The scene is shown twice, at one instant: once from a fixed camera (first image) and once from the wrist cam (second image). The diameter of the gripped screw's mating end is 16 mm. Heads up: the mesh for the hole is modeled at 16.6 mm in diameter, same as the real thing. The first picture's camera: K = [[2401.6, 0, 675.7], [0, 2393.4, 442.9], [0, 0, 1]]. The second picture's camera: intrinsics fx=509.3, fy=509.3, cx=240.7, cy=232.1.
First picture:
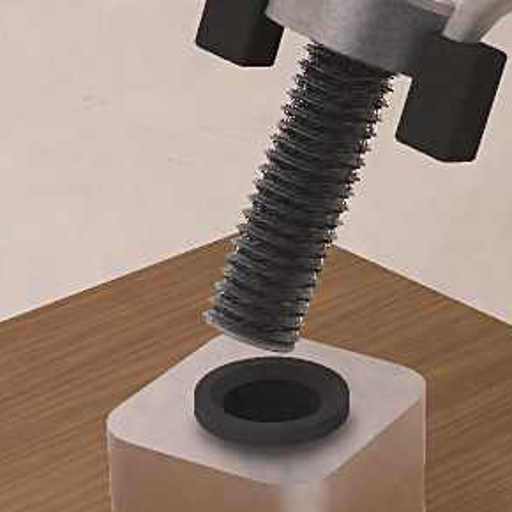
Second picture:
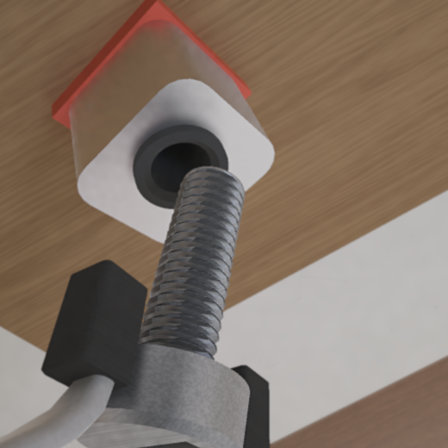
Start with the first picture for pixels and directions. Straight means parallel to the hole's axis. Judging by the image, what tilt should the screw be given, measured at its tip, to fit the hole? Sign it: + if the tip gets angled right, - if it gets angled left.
21.2°

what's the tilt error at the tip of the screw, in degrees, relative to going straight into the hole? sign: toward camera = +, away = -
+14.7°

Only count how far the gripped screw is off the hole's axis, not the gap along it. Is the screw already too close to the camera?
Yes

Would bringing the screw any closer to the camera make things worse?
Yes

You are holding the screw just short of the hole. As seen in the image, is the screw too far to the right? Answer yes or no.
No

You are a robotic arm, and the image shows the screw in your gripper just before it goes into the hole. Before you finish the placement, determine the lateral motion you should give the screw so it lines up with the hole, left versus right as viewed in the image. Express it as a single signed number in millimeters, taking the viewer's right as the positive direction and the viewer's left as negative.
+3.6 mm

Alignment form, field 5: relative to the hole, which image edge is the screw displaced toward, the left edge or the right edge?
Left edge
